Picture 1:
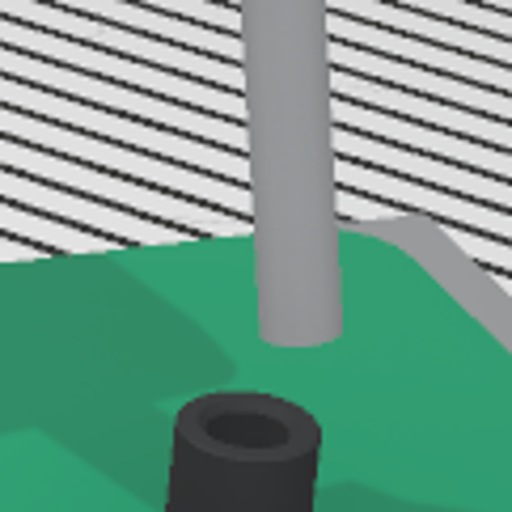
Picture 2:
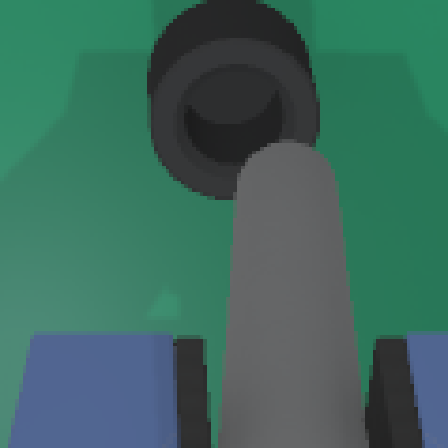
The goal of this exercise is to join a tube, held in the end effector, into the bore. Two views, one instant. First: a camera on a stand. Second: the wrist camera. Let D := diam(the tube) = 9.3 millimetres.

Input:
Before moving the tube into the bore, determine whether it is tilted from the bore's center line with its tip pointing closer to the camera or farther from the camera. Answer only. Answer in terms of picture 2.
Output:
Farther

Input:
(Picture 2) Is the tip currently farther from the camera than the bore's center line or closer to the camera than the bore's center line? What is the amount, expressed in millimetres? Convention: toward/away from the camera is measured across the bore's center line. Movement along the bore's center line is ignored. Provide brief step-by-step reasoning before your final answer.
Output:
Picture 2: tip at (286, 191), bore at (235, 122)
Picture 1: tip at (301, 332), bore at (248, 423)
Let g be the gap along the axis, d the offset away from picture 2's camera, and s the offset to the right in picture 2
s ≈ 3.8 mm
In picture 2 it looks 6.9 mm out along the axis: 0.37 g + 0.93 d - 0.02 s = 6.9
In picture 1 it looks 10.8 mm out along the axis: 0.89 g - 0.32 d + 0.34 s = 10.8
Solving: g = 11.7 mm, d = 2.8 mm
=> Farther, 2.8 mm

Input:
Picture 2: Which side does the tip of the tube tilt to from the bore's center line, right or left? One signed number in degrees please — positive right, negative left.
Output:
2

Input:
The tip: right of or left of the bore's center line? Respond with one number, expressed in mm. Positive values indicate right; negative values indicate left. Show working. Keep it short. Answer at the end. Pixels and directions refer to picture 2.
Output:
Tip at (286, 191), bore at (235, 122)
Gap along the axis ≈ 11.8 mm
Pushed straight in, it lands at (278, 142)
Its miss has a component of 39.5 px right
Scale that way ≈ 10.36 px/mm
Offset = 39.5 / 10.36 = 3.8 mm
=> 3.8

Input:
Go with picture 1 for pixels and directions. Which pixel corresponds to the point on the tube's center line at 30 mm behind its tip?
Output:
(286, 75)

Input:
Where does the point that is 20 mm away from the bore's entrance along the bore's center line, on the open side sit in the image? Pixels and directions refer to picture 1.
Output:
(267, 264)

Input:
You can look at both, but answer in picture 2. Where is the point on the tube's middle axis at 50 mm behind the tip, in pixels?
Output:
(290, 352)

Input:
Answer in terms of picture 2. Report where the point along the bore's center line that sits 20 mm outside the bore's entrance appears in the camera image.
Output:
(246, 207)

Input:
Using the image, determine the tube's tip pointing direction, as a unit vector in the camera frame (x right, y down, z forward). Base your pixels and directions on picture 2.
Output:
[0.09, -0.38, 0.92]

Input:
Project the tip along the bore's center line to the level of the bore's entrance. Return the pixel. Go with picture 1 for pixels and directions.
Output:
(290, 424)

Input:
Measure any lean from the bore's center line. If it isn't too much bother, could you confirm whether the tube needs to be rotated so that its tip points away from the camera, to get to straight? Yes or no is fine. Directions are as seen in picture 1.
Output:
Yes

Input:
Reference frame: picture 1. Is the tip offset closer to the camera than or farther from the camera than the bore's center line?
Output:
Farther
